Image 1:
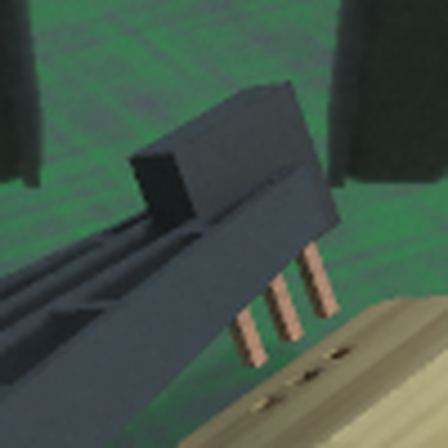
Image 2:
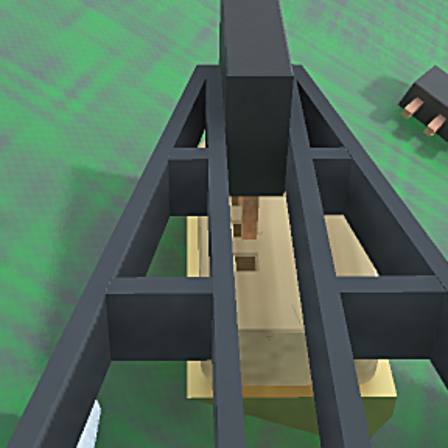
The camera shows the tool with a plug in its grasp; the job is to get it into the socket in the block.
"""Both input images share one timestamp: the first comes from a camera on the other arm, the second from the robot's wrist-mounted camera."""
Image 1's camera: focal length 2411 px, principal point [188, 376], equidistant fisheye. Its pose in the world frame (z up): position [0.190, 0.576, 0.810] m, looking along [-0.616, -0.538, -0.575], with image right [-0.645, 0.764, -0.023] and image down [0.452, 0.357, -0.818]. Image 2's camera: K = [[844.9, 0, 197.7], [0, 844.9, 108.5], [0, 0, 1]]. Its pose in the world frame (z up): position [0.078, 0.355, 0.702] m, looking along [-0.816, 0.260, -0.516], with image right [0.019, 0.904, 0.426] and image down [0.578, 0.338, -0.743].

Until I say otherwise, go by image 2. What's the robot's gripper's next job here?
It's lined up and straight, so push it straight in.
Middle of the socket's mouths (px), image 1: [304, 377]
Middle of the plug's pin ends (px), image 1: [292, 338]
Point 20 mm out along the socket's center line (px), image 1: [256, 248]
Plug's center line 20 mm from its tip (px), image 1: [243, 208]
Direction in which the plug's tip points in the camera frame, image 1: [0.34, 0.89, 0.29]
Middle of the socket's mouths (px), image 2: [243, 228]
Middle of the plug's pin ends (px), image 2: [245, 201]
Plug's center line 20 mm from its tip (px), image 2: [250, 103]
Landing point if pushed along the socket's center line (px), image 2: [244, 227]
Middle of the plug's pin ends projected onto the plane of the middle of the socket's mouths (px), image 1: [306, 377]

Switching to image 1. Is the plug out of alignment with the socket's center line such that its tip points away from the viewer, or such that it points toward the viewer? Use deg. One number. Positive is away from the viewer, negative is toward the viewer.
0

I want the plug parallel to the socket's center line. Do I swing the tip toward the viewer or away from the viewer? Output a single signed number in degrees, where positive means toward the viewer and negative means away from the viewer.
0
